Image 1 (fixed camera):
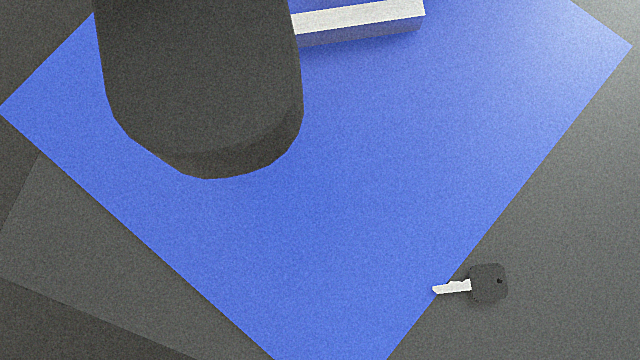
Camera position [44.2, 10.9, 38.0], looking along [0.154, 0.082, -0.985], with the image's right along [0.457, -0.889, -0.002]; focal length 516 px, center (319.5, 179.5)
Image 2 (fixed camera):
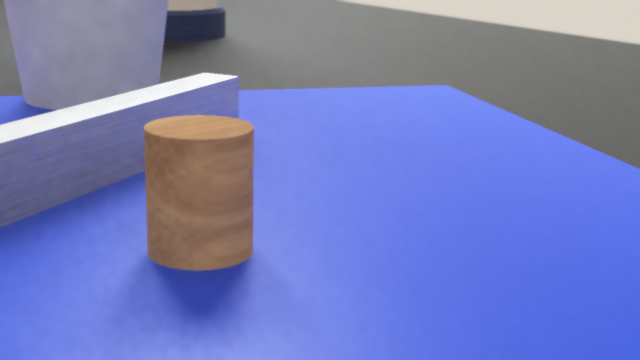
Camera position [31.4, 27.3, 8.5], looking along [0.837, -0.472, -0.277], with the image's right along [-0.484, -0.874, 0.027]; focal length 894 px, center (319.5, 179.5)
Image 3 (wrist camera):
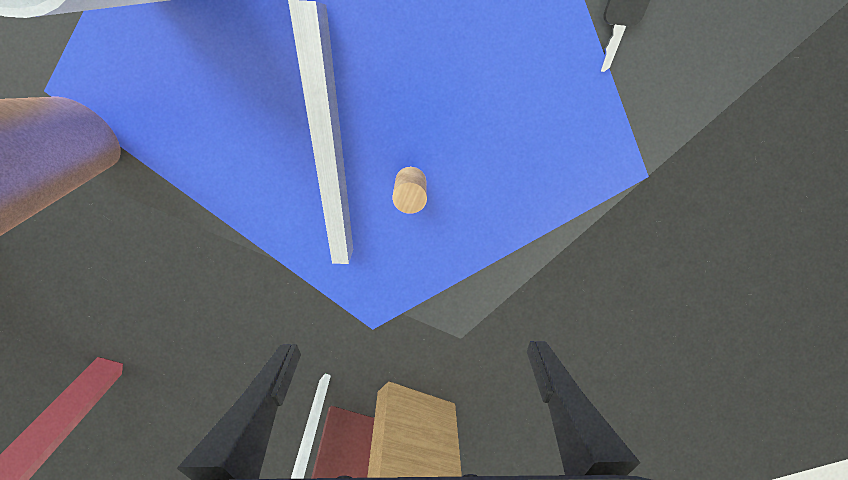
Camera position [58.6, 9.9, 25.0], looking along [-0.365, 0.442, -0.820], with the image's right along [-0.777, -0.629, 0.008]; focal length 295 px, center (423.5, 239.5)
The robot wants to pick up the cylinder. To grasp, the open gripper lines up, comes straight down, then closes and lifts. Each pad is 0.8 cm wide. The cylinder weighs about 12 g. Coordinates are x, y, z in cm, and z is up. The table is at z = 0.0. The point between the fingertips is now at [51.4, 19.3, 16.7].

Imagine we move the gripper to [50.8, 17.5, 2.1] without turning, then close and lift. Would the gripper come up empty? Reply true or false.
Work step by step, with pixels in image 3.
Open fingertips: [374, 189] and [498, 188]
Their height above the table: 2.1 cm
Way in: clear.
The fingers overlap it by 1.3 cm from their tips.
Width at the pads: 2.8 cm
Once gripped, the pads press on it head-on.
Weight: about 12 g
Center of mass: [410, 189], 0.2 cm horizontally from the middle of where it's gripped
The pads can hold that.
Answer: false

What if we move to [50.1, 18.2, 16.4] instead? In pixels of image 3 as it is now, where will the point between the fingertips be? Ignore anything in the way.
[450, 341]

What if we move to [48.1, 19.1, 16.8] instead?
[469, 373]

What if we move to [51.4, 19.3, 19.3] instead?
[412, 407]

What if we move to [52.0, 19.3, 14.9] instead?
[405, 311]
